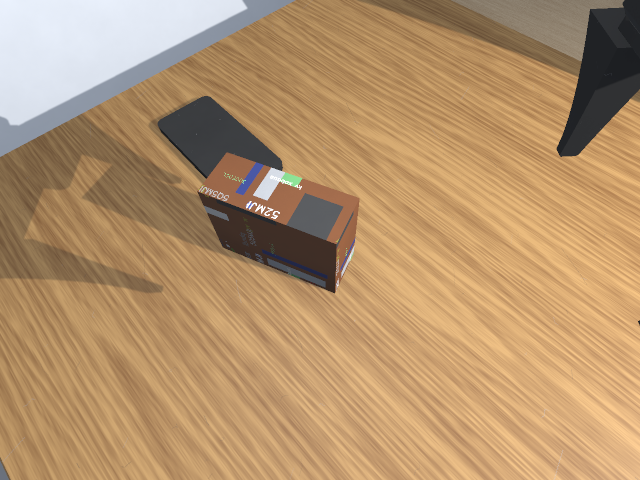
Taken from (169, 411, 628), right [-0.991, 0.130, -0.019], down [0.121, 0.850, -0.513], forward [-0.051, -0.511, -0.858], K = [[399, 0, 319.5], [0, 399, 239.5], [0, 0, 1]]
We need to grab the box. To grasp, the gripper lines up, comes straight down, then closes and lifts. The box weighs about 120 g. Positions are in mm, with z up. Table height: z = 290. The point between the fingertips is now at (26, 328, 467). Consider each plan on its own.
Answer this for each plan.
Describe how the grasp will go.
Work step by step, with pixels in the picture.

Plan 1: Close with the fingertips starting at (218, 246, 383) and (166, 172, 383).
Open fingertips: (230, 228) and (291, 146)
Their height above the table: 93 mm
Way in: clear.
Between the pads: nothing. They close 4 mm short of it.
Answer: The fingers miss it, and close on air.

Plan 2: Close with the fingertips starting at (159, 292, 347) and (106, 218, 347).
Open fingertips: (319, 295) and (369, 208)
Their height above the table: 57 mm
Way in: clear.
The fingers overlap it by 33 mm from their tips.
Width at the pads: 45 mm
Once gripped, the pads press on it head-on.
Weight: about 120 g
Center of mass: (283, 225), 60 mm horizontally from the middle of where it's gripped
The pads can hold that.
Answer: It's held firmly, and lifts cleanly.

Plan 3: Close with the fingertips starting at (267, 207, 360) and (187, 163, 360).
Open fingertips: (175, 210) and (268, 160)
Their height above the table: 70 mm
Way in: clear.
The fingers overlap it by 19 mm from their tips.
They meet a corner or a slope.
That's too steep for friction to hold.
Answer: It slips out as the fingers close.
